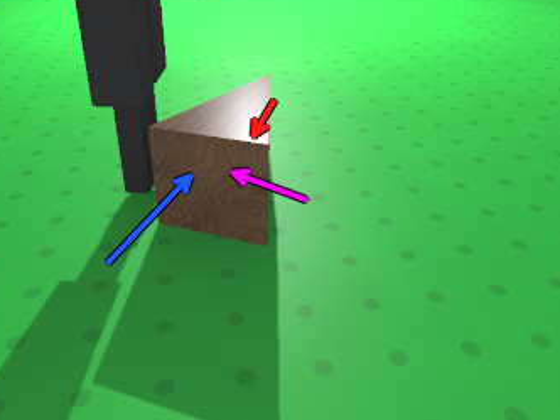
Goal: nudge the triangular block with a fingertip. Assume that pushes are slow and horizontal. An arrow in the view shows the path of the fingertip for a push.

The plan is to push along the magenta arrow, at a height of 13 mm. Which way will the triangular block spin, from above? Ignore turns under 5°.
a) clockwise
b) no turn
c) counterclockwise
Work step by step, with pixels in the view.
The push goes from (305, 199) to (233, 172).
In the view, it goes mostly left.
The center of mass is at (233, 159). Projected to the push's height, it's at (233, 177).
The push's line passes through the center of mass.
Pushing left, through the center of mass, slides it with almost no turn.
Answer: b
